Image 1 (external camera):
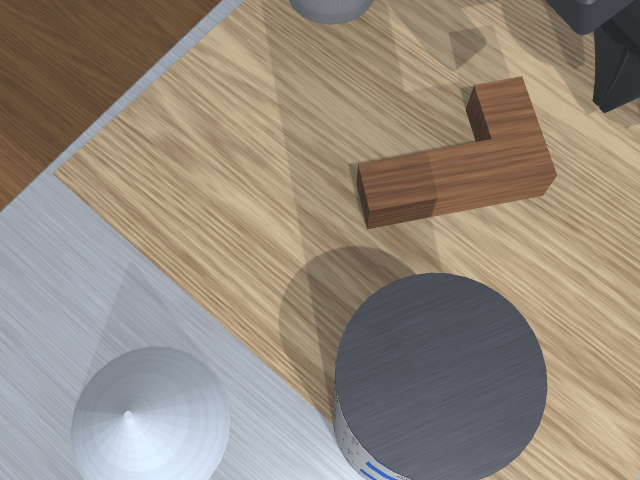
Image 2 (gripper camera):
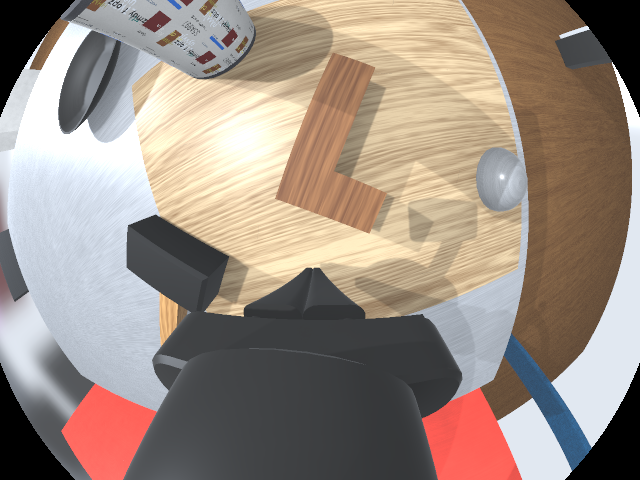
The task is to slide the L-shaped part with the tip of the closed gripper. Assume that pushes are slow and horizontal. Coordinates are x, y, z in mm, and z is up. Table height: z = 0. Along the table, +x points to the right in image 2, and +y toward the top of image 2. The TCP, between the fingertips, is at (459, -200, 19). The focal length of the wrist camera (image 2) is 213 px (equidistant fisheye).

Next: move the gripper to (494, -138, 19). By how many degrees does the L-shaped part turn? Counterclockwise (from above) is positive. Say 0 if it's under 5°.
28

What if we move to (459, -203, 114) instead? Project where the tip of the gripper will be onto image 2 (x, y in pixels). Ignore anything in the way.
(296, 414)

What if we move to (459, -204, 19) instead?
(313, 277)

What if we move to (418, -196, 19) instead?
(252, 265)
